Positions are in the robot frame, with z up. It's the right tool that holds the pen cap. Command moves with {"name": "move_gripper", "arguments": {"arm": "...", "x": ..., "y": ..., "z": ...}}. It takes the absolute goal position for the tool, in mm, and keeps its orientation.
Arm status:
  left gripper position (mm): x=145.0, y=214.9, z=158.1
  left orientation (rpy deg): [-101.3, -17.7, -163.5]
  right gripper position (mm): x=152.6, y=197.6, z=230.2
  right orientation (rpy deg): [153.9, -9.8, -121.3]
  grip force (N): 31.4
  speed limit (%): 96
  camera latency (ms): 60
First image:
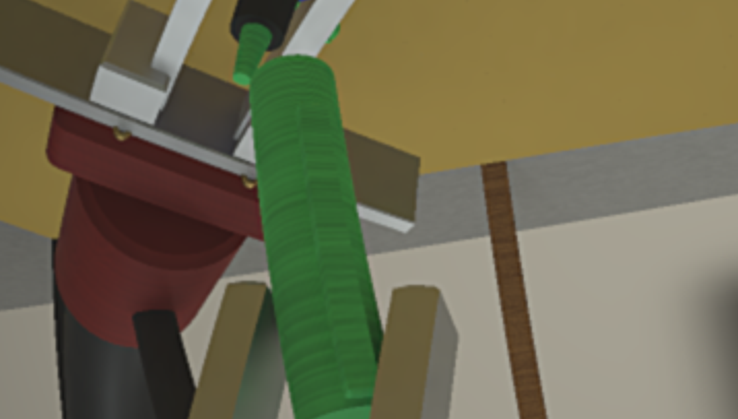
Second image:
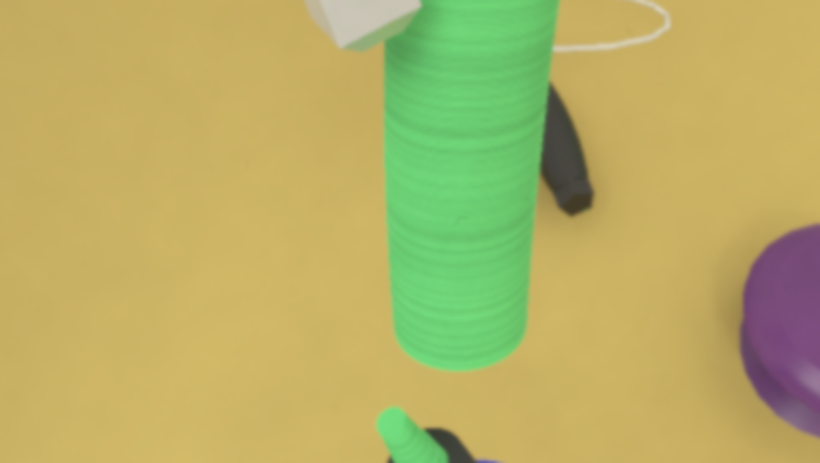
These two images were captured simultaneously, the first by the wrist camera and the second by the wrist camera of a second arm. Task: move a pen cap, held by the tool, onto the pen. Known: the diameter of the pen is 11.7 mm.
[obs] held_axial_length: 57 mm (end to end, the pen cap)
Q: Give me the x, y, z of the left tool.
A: x=145.0, y=214.9, z=158.1

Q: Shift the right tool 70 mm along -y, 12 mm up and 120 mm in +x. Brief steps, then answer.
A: Now at x=152.6, y=197.6, z=230.2
Move by x=120.0, y=-70.0, z=12.0
x: 152.6 + 120.0 = 272.6
y: 197.6 - 70.0 = 127.6
z: 230.2 + 12.0 = 242.2
Answer: {"name": "move_gripper", "arguments": {"arm": "right", "x": 272.6, "y": 127.6, "z": 242.2}}
